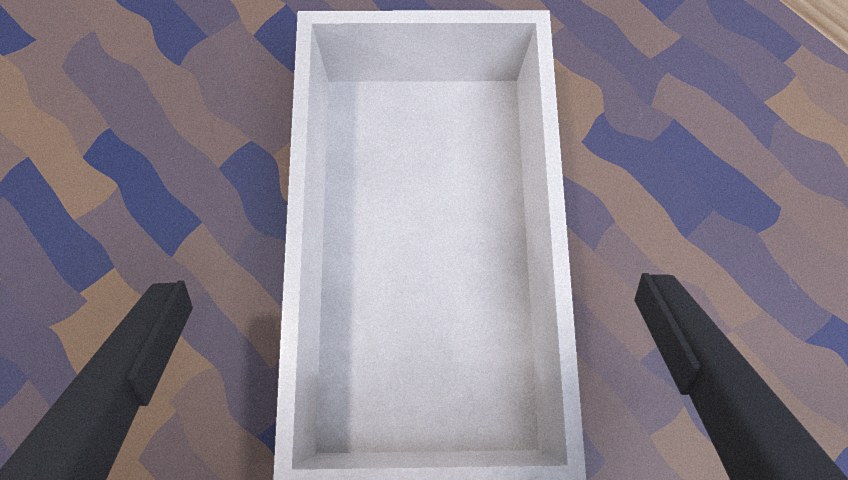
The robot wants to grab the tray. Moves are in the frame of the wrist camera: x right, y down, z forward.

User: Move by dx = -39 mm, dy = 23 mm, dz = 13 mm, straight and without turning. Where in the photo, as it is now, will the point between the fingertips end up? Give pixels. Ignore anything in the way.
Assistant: (266, 372)

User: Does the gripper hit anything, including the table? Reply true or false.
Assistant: true
